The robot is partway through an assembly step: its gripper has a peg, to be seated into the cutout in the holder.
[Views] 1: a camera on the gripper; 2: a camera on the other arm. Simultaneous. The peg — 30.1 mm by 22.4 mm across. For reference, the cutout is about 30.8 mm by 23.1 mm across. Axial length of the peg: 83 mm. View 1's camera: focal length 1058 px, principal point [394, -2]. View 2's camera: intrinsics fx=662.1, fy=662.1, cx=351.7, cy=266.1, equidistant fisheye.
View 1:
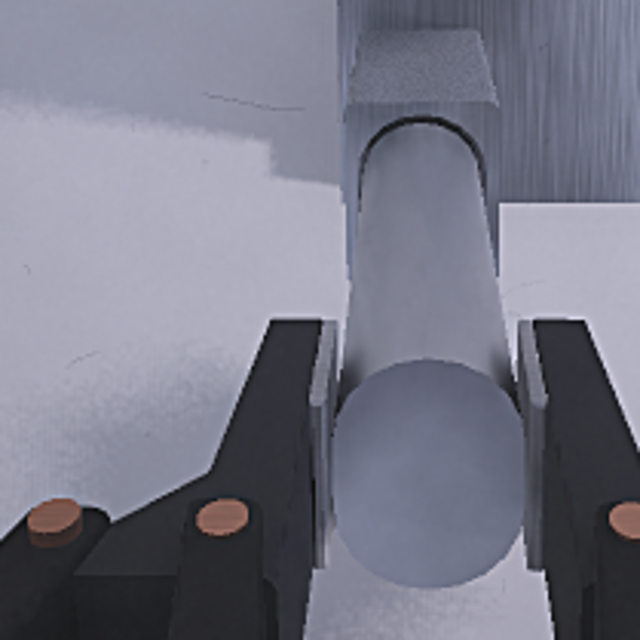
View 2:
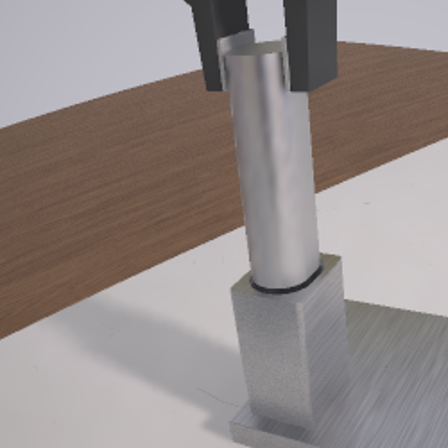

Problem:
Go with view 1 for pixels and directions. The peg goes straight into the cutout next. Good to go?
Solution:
Yes. It's lined up and straight, so slide it straight in.
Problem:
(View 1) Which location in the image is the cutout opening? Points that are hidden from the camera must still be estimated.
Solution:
[422, 195]
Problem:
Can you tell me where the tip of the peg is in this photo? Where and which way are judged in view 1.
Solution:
[421, 197]
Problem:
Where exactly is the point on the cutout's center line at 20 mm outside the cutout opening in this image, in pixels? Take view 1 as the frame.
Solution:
[423, 240]
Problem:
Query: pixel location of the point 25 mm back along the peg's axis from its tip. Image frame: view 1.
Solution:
[422, 255]
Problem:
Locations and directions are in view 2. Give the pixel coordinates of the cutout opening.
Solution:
[287, 272]
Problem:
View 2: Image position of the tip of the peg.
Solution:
[286, 269]
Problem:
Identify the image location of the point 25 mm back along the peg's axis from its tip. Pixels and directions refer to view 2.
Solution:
[280, 207]
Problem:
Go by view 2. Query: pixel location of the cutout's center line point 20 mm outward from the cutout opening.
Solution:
[281, 224]
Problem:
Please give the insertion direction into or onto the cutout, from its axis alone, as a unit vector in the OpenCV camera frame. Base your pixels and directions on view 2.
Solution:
[0.05, 0.88, 0.47]
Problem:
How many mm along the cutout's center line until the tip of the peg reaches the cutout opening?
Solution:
1 mm
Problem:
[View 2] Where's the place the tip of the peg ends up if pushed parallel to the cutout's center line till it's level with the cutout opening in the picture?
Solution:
[286, 272]
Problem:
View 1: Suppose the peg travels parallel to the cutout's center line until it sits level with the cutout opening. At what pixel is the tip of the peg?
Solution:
[421, 194]
